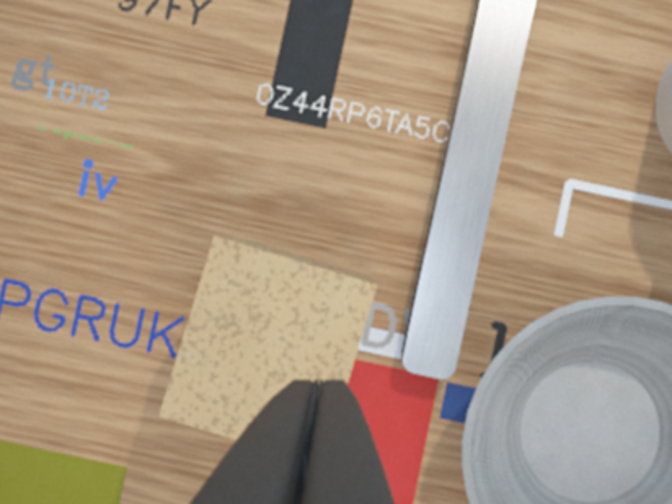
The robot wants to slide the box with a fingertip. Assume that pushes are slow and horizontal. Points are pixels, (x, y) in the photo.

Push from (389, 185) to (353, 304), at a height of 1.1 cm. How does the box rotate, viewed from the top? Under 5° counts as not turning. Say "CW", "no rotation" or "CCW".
CW

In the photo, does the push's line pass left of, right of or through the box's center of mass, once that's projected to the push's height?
Right of it

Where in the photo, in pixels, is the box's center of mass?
(280, 337)

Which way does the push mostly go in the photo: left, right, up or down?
down
